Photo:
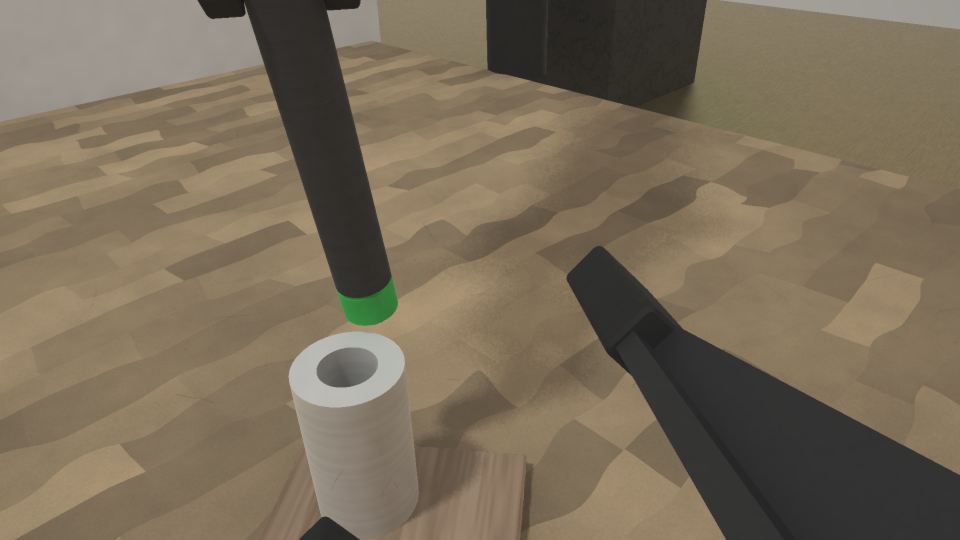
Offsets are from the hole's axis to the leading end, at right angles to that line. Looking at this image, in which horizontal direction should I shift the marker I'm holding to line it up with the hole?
To the left.
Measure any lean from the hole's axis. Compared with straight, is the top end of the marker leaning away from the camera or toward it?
Toward
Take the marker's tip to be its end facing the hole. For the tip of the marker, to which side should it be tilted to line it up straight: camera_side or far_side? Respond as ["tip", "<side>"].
["tip", "camera_side"]
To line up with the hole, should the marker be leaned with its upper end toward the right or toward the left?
Its upper end should be leaned toward the right.
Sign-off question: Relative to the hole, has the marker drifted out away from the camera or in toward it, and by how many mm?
Out away from the camera, 19 mm
